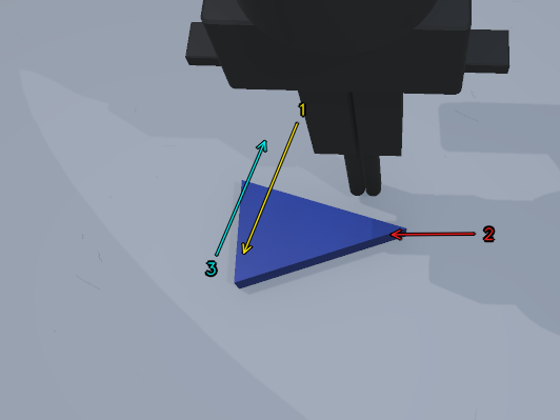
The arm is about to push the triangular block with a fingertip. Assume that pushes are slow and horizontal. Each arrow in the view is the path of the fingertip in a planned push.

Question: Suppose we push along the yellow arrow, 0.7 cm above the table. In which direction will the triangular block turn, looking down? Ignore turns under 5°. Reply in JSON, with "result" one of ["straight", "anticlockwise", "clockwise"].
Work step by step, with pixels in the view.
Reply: The push goes from (297, 123) to (243, 252).
In the view, it goes mostly down.
The center of mass is at (295, 233).
The push's line passes left of the center of mass.
Pushing down, left of the center of mass, turns it counterclockwise.
Answer: {"result": "anticlockwise"}
